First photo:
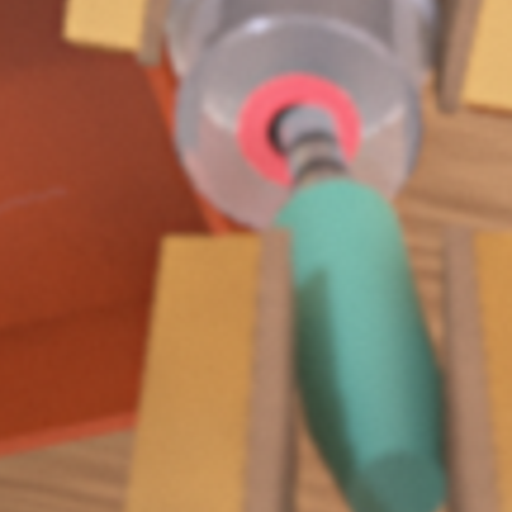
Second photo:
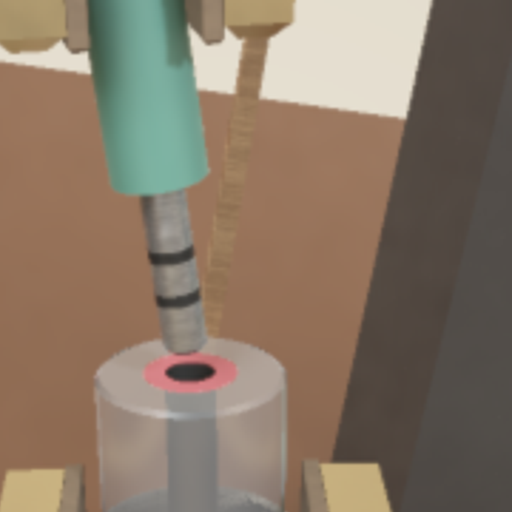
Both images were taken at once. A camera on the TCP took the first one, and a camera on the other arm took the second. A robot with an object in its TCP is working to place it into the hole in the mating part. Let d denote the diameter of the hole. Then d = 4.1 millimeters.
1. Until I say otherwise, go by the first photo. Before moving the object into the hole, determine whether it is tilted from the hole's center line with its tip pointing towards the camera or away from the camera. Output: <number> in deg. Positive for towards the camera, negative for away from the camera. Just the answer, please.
0
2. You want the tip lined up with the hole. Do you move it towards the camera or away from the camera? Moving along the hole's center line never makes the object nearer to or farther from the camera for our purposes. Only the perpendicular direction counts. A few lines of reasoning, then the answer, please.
The first photo: tip at (308, 126), hole at (299, 131)
The second photo: tip at (186, 349), hole at (190, 372)
Let g be the gap along the axis, d the offset away from the first photo's camera, and s the offset to the right in the first photo
s ≈ 0.5 mm
In the first photo it looks -0.4 mm out along the axis: 0.45 g + 0.89 d = -0.4
In the second photo it looks 1.8 mm out along the axis: 0.91 g + 0.41 d - 0.05 s = 1.8
Solving: g = 2.9 mm, d = -1.9 mm
=> away
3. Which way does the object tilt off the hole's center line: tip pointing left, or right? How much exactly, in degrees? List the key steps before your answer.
Tip at (308, 126)
30 mm back along its center line: (372, 394)
If it were straight, that would be at (299, 394)
The difference has a component of 73.7 px right
At about 20.06 px/mm, that's 73.7 / 20.06 = 3.7 mm
Its back end leans asin(3.7 / 30) = 7° that way, so its tip points left
=> left, 7 degrees
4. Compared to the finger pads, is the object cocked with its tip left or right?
left
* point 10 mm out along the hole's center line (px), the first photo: (295, 208)
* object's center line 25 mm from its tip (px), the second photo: (136, 27)
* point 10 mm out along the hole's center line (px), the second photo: (188, 254)
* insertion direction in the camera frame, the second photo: [0.02, 0.89, 0.46]
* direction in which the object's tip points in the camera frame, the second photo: [0.14, 0.87, 0.47]
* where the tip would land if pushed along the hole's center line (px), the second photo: (186, 382)
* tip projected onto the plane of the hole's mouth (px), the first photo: (308, 105)
